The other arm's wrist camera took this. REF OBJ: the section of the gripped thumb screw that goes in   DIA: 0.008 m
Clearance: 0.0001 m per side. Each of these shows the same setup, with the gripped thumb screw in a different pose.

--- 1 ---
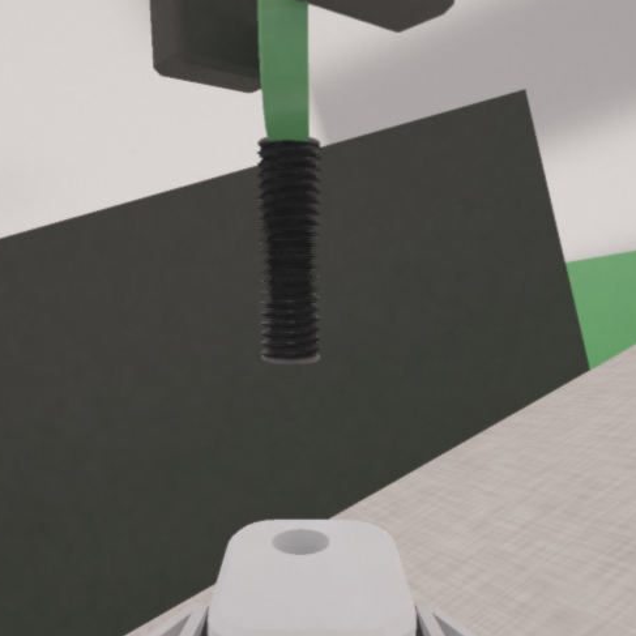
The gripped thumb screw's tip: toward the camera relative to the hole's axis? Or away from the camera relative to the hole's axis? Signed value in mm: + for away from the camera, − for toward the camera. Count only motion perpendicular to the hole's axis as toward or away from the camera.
0.4
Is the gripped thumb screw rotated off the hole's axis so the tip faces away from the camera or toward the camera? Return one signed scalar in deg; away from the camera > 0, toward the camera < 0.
0
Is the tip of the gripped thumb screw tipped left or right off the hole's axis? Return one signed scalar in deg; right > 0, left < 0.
0
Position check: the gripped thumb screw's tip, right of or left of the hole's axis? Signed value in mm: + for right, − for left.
-1.2

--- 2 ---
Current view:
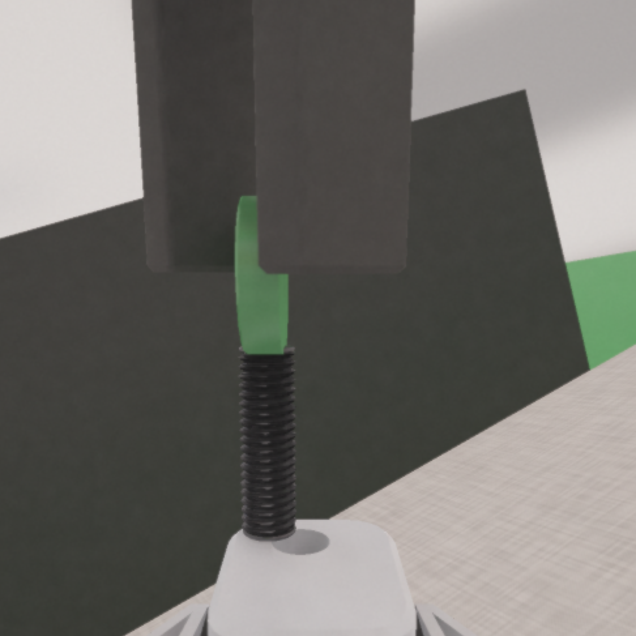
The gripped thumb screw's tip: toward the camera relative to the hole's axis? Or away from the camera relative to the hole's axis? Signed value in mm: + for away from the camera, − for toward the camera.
2.8
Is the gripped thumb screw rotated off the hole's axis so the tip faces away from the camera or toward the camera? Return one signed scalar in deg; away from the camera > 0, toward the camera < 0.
-2
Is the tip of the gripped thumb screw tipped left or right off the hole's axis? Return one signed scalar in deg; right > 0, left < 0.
0
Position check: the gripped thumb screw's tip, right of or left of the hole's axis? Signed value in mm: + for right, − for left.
-4.5
